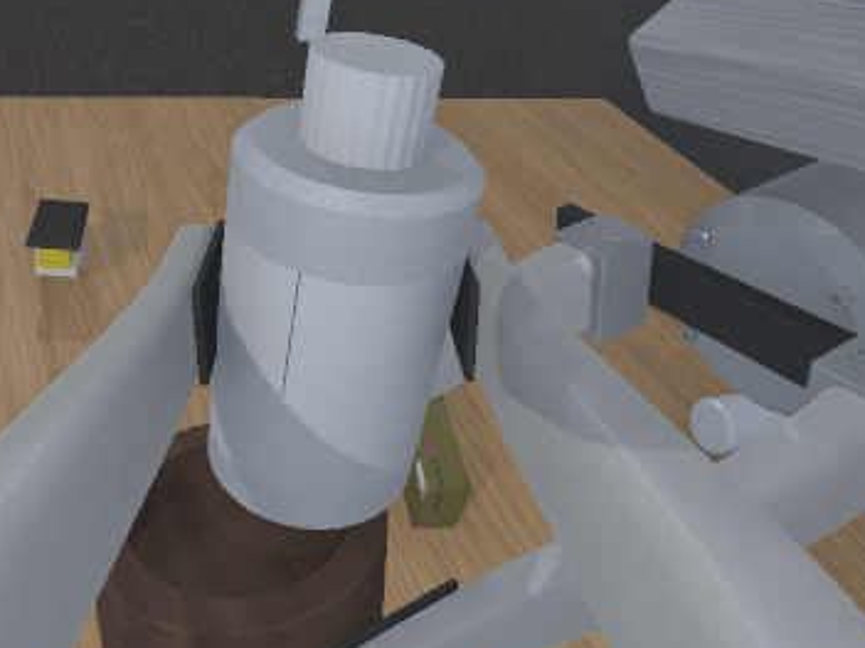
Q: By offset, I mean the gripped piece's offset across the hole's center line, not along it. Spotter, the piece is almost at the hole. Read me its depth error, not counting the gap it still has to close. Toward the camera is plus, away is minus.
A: -7 mm
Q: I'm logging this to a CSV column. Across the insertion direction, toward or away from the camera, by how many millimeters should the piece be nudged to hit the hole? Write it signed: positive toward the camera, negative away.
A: 7
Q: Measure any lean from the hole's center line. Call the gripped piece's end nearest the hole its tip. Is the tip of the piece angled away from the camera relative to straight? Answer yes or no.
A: yes
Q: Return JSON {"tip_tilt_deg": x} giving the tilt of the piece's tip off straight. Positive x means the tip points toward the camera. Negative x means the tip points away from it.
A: {"tip_tilt_deg": -7}
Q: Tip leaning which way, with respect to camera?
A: Away from the camera.
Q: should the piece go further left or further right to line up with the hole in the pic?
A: further left
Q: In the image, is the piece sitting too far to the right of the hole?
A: Yes
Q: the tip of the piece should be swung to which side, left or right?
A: right
